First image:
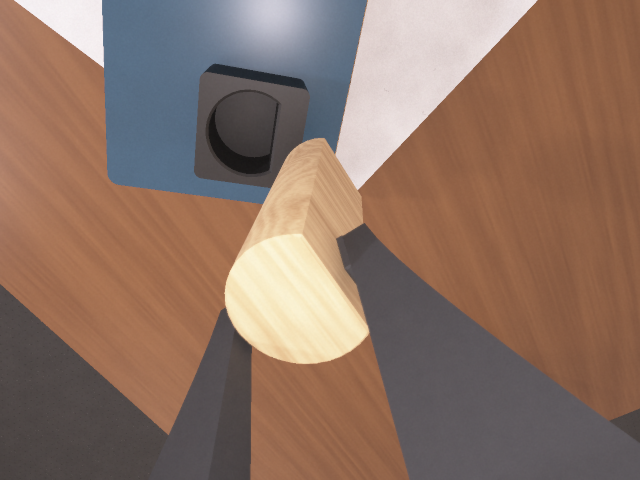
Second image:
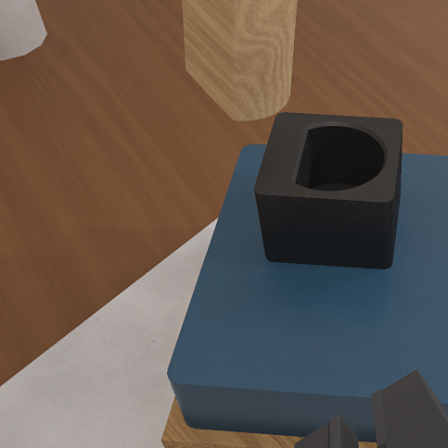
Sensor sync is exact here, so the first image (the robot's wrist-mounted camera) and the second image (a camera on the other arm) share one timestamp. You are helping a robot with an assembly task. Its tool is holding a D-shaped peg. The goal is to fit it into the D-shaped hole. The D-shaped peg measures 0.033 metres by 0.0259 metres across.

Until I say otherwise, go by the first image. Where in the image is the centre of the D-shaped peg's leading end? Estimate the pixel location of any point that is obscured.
(322, 179)

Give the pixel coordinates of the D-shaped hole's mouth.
(250, 135)

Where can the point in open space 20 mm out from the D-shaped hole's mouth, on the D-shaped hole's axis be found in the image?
(248, 149)

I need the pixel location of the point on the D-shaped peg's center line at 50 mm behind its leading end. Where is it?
(313, 233)

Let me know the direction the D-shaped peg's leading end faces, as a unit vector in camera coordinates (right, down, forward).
[0.08, -0.43, 0.90]

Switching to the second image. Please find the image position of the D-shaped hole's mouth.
(331, 154)

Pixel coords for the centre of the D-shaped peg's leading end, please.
(235, 88)

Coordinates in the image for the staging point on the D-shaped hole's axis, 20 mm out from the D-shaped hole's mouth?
(328, 97)

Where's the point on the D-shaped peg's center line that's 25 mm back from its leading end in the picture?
(236, 10)

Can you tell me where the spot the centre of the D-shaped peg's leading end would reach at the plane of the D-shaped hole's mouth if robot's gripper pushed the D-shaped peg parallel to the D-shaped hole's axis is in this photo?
(243, 132)

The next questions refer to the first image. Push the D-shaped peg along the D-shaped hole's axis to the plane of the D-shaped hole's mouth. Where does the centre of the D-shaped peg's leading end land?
(319, 167)

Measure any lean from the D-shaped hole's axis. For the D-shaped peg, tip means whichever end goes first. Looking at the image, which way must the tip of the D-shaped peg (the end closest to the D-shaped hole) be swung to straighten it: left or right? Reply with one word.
left

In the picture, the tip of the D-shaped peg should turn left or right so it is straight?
left

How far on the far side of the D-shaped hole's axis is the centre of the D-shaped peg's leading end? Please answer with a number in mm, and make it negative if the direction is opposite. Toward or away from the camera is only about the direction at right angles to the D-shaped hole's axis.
15.9

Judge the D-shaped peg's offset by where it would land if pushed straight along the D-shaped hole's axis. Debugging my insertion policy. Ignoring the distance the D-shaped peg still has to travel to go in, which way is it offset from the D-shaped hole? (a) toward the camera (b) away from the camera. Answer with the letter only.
b

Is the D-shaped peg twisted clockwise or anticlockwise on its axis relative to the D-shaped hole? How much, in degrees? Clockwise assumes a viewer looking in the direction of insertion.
anticlockwise, 43.5 degrees

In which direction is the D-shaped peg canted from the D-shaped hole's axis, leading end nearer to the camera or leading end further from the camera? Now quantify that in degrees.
further, 2.9 degrees

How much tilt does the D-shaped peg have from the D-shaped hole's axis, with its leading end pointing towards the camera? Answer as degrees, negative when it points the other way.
-2.9

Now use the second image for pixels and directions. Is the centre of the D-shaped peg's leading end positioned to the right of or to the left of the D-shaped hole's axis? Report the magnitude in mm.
left, 27.0 mm
